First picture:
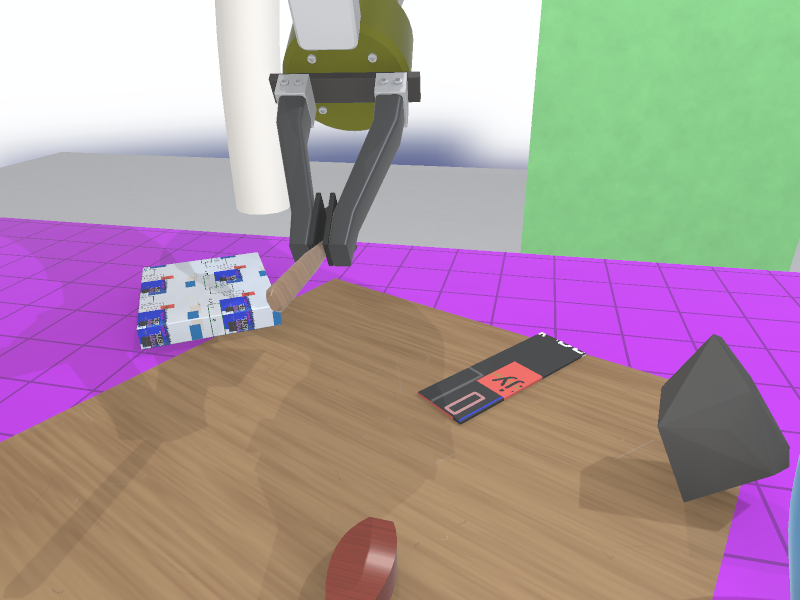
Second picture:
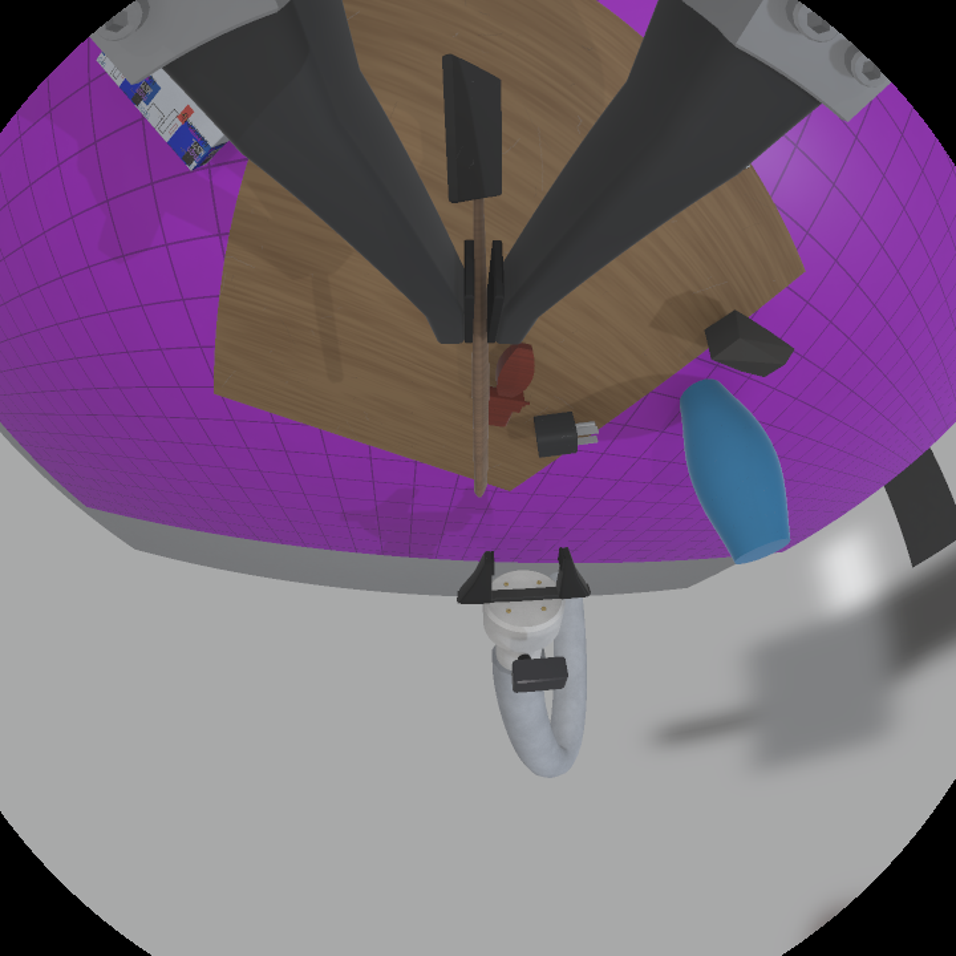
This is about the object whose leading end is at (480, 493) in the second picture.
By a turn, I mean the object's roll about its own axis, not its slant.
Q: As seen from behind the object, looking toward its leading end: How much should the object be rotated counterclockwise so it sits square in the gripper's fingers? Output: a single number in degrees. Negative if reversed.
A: 25
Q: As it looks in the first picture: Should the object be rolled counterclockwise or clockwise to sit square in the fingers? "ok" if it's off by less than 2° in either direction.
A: clockwise
